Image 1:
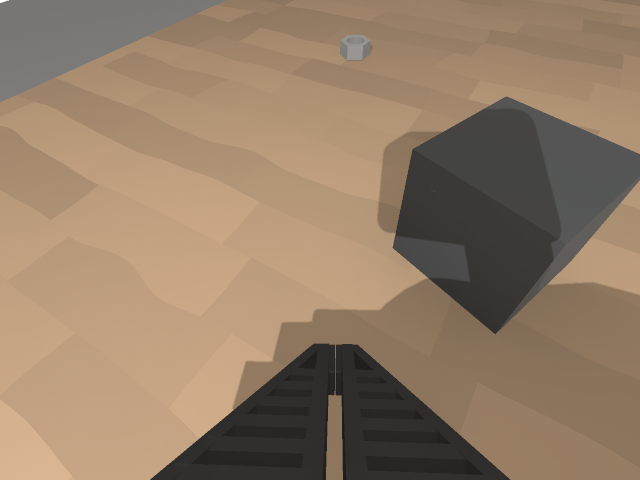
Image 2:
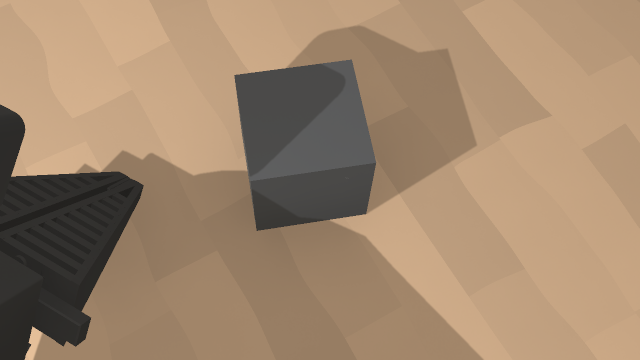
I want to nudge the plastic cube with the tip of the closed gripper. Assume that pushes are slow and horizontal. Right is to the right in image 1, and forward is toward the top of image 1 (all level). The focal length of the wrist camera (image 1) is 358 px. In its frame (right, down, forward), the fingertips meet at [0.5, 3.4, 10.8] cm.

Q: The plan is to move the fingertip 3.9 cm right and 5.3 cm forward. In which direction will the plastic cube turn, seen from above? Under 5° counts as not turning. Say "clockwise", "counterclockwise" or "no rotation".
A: clockwise
